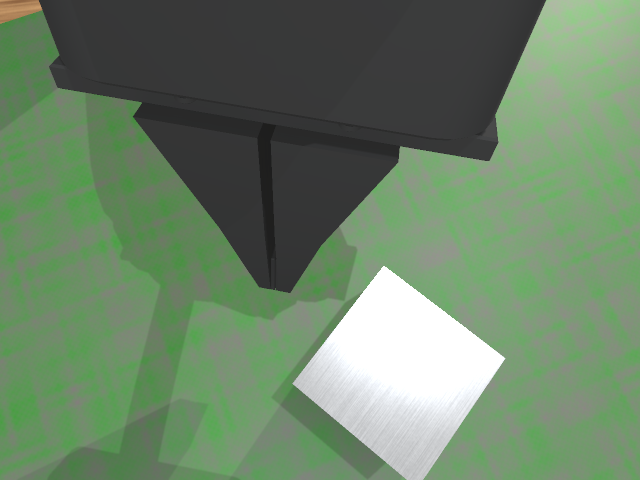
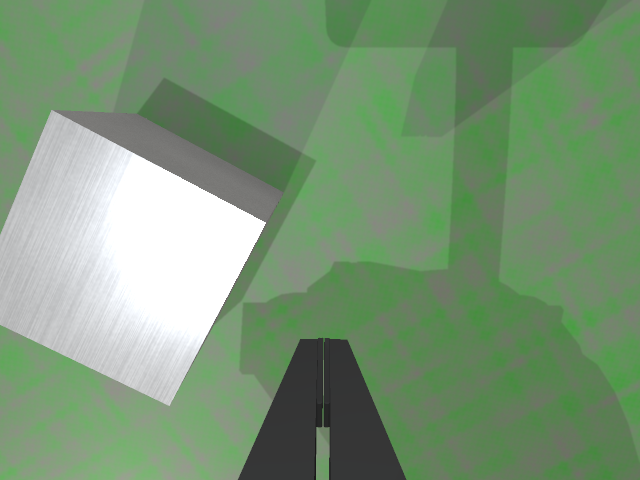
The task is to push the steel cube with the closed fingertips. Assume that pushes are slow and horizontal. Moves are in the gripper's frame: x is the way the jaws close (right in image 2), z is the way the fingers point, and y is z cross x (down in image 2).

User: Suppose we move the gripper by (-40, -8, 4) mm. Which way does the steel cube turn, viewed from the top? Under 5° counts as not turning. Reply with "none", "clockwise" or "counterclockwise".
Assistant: clockwise

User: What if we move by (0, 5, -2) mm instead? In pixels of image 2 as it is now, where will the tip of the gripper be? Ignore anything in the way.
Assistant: (323, 368)

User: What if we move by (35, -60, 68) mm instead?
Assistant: (454, 14)

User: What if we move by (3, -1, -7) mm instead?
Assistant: (337, 368)

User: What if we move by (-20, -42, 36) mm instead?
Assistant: (244, 123)
